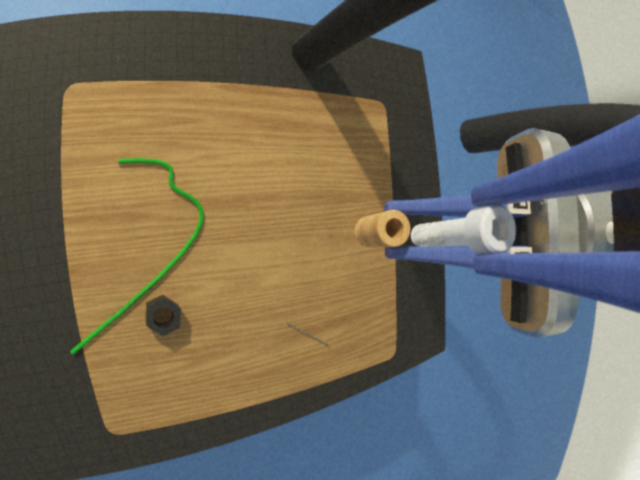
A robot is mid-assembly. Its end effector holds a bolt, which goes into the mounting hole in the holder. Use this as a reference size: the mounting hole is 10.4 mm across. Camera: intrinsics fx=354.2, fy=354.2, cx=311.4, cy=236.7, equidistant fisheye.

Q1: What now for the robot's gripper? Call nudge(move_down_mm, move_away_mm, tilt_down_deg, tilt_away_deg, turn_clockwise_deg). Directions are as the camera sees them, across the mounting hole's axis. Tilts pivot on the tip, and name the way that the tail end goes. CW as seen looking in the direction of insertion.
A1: nudge(-4.8, 0.2, 0, 1, 0)
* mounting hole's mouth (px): (394, 228)
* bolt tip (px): (420, 235)
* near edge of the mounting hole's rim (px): (385, 229)
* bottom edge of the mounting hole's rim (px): (395, 238)
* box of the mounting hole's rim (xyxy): [385, 218, 403, 238]
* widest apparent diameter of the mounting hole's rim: 21 px
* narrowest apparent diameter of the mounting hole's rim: 18 px
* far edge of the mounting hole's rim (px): (403, 227)
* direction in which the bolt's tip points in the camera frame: [-0.21, 0.04, 0.98]
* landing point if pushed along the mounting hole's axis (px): (395, 237)
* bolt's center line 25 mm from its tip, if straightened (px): (453, 232)
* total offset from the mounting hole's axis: 4.8 mm
